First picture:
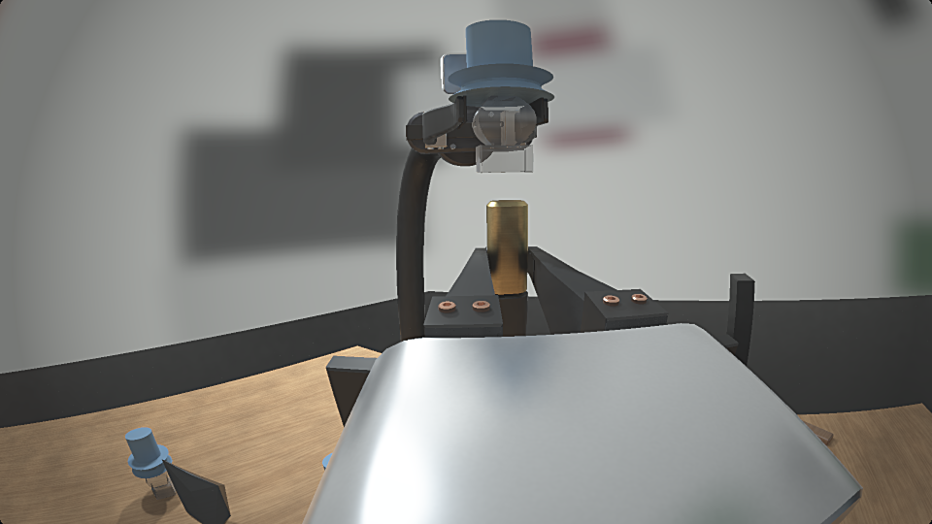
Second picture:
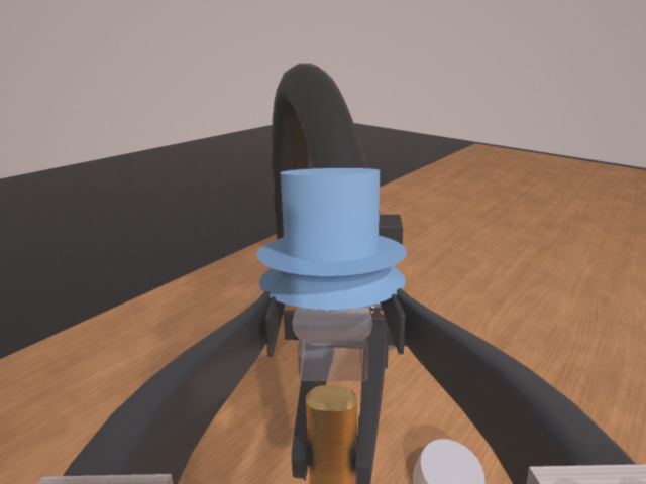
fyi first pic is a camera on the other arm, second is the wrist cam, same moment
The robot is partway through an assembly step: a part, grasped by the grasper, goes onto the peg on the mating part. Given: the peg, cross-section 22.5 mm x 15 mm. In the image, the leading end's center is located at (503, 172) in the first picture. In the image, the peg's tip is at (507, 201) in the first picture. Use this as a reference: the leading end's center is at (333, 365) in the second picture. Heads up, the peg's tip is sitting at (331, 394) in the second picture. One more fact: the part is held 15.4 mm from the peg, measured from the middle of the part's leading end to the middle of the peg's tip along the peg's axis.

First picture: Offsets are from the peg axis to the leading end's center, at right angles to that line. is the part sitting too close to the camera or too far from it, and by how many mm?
too far from the camera, 1 mm

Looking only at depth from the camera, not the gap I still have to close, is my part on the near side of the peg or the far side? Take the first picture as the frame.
It's on the far side.
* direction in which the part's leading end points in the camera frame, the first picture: [0.03, 0.96, 0.29]
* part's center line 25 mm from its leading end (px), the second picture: (332, 311)
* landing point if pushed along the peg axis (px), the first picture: (504, 200)
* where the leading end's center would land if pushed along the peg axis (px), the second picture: (333, 396)
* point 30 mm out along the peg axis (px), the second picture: (329, 332)
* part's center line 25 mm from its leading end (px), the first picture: (502, 125)

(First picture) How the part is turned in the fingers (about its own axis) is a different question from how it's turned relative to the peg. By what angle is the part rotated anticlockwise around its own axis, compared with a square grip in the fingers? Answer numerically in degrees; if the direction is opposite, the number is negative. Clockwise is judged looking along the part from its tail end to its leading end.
-2

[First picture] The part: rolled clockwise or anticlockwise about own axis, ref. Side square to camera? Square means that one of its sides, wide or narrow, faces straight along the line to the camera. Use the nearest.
anticlockwise

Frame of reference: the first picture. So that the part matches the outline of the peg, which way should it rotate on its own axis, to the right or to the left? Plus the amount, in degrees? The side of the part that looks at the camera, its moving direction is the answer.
3° left
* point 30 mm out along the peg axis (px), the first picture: (506, 144)

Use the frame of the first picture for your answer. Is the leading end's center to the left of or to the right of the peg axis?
left

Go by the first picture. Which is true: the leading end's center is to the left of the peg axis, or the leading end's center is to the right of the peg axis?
left

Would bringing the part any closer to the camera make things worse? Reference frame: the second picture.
Yes

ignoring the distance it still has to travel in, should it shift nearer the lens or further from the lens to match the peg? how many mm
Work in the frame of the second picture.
further from the lens, 2 mm

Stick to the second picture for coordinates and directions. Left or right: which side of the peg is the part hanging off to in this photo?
right
